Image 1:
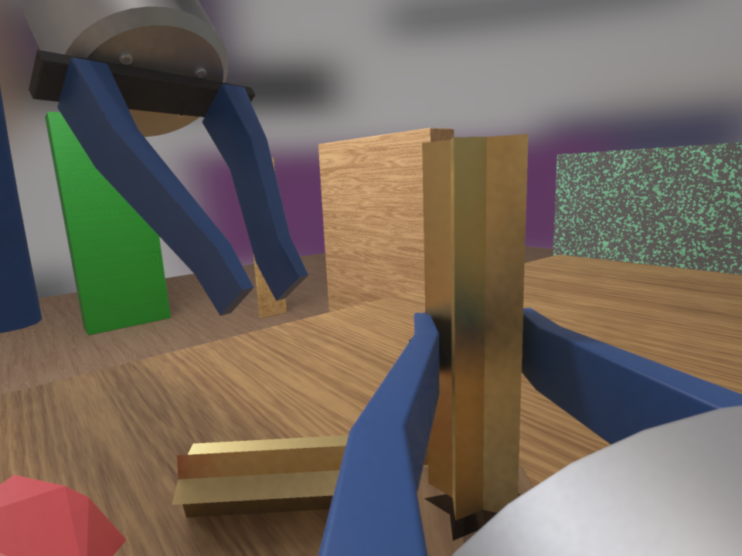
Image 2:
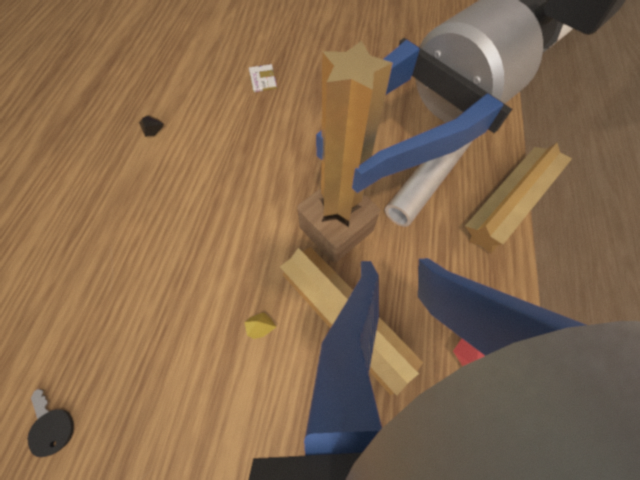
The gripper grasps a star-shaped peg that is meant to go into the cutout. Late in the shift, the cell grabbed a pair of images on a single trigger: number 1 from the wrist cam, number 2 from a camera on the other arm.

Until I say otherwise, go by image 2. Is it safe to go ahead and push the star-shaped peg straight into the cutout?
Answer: Yes. It's lined up and straight, so push it straight in.
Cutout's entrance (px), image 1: (475, 506)
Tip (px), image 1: (476, 490)
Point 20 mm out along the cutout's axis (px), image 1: (476, 456)
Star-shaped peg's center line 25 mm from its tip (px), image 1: (476, 426)
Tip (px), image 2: (339, 203)
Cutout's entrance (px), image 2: (338, 208)
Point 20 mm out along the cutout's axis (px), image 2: (340, 194)
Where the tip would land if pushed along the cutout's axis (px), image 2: (339, 207)
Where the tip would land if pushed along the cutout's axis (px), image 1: (476, 508)

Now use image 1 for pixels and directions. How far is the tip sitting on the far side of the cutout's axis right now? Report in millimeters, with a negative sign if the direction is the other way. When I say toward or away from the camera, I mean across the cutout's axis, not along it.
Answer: -0.7

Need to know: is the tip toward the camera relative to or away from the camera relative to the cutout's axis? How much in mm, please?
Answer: 0.7 mm toward
